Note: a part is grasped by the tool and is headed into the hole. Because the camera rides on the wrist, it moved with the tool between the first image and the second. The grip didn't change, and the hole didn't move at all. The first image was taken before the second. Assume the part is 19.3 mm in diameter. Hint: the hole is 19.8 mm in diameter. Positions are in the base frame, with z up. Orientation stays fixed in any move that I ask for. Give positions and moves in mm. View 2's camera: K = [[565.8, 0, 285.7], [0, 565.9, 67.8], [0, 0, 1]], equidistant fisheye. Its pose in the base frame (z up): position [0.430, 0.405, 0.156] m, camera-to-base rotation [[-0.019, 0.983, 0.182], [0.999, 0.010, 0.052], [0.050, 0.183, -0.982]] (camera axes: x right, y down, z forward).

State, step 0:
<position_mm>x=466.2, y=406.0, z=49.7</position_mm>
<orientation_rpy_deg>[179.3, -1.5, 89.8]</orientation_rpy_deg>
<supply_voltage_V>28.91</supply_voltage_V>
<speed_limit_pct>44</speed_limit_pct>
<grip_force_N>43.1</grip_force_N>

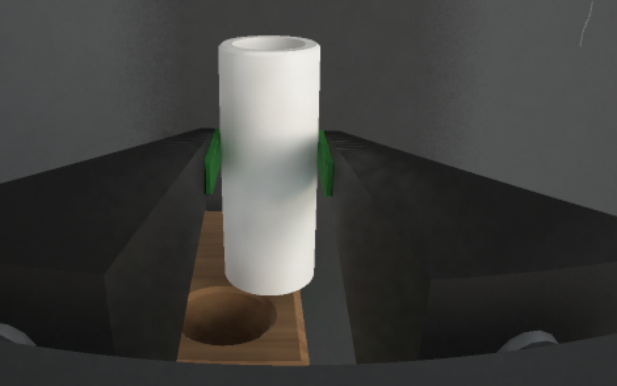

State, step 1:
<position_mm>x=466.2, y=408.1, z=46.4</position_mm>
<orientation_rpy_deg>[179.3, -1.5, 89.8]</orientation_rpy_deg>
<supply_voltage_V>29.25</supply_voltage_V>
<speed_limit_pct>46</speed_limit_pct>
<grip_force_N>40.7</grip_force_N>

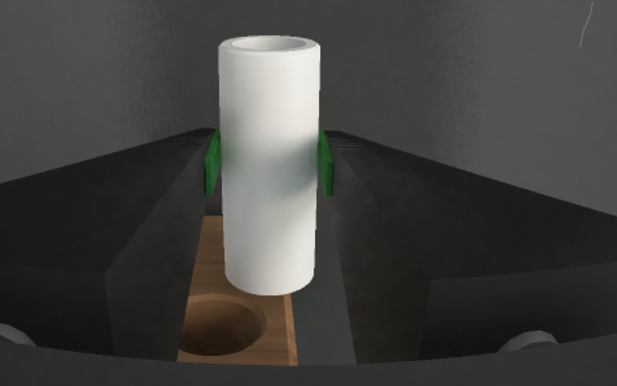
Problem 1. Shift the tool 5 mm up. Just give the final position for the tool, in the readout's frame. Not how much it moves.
x=466.2, y=408.1, z=51.4

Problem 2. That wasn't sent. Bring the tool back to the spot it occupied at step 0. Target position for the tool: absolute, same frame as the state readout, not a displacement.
x=466.2, y=406.0, z=49.7

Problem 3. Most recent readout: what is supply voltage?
29.25 V
